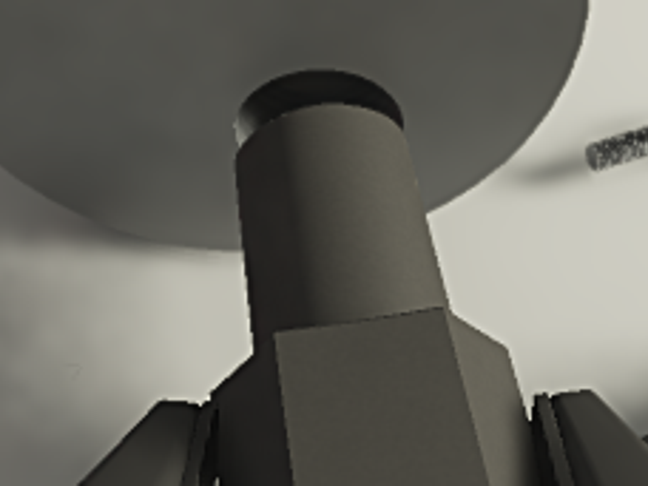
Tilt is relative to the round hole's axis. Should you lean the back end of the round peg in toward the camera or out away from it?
toward

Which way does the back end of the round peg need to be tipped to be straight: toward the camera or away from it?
The back end needs to be tipped toward the camera.

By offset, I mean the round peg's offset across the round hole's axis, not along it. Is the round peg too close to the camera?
Yes.

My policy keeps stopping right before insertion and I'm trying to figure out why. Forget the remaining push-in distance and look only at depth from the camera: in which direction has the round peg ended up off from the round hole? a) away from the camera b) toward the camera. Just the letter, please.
b

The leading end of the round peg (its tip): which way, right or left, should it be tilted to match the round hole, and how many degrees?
Right, 7°

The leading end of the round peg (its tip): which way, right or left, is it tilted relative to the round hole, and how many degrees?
Left, 7°

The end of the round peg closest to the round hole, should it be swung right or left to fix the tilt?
It should be swung right.
